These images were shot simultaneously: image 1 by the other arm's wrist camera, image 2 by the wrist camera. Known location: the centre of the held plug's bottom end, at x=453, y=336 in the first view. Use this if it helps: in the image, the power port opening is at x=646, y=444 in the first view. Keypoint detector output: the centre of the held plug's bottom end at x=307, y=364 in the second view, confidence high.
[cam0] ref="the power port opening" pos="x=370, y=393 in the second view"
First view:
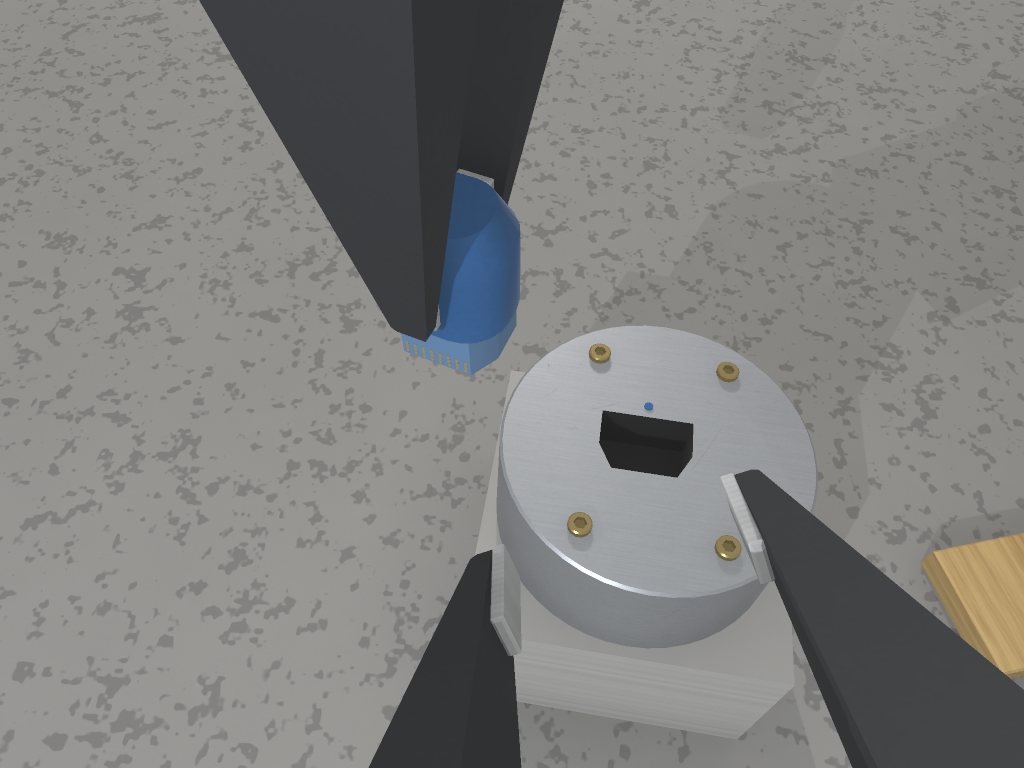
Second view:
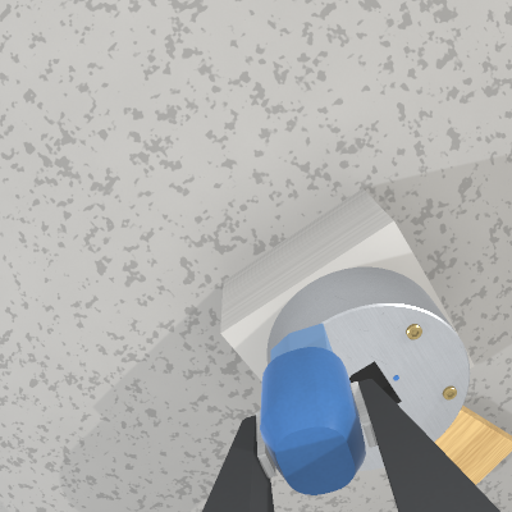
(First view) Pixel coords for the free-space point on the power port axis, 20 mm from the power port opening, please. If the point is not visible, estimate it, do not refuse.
x=663, y=390
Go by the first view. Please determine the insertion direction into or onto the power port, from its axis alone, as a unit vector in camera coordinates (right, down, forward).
[-0.04, 0.59, 0.81]
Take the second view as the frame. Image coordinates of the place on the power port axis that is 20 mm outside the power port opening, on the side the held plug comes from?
x=383, y=431
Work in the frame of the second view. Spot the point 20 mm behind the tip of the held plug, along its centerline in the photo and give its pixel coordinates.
x=312, y=415
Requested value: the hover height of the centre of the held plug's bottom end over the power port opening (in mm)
31.4 mm
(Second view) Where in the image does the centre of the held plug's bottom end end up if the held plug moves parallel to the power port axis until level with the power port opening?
x=294, y=307
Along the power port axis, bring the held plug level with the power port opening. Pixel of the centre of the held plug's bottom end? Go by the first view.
x=456, y=427
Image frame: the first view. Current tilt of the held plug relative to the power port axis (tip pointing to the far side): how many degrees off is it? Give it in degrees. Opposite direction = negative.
+3
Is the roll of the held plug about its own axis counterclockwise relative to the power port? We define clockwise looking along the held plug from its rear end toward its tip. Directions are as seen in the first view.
No
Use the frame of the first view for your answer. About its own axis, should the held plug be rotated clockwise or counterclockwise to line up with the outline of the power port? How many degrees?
Counterclockwise, 15°
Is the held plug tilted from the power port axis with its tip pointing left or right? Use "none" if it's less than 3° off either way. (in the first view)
none
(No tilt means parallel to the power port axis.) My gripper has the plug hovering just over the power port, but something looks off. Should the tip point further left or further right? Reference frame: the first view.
Further left.
